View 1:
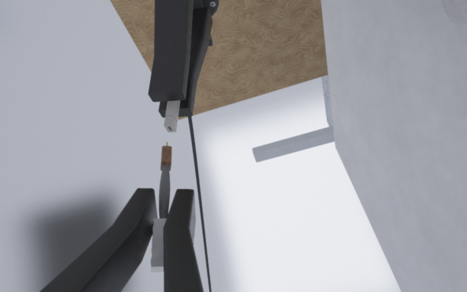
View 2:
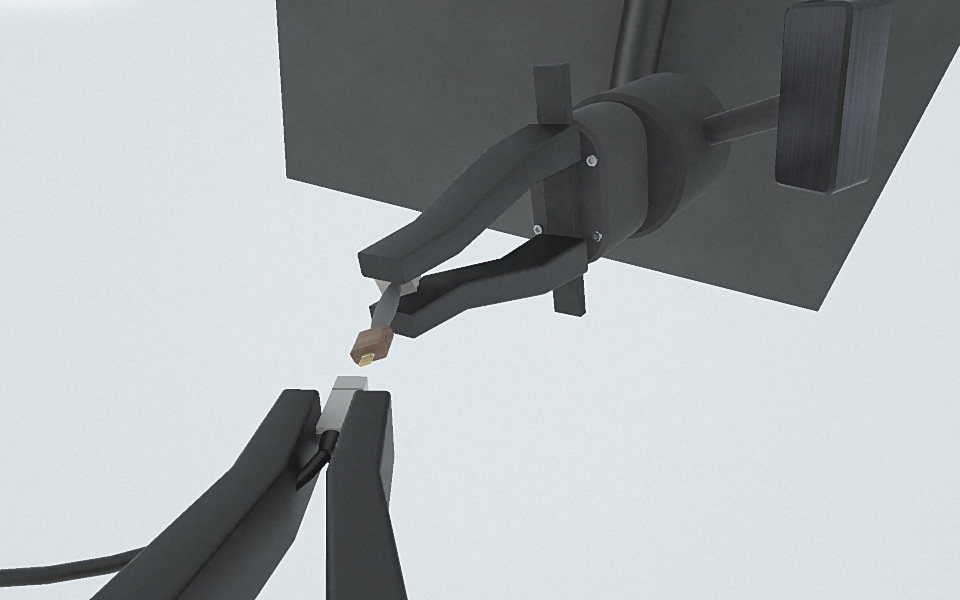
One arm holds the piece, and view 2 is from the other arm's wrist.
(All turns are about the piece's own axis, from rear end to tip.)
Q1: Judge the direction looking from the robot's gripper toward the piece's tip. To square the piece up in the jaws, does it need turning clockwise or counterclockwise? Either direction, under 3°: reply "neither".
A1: Counterclockwise

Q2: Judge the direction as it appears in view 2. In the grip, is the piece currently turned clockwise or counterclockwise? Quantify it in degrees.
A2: Counterclockwise, 14°

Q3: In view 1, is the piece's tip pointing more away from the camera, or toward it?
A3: Away
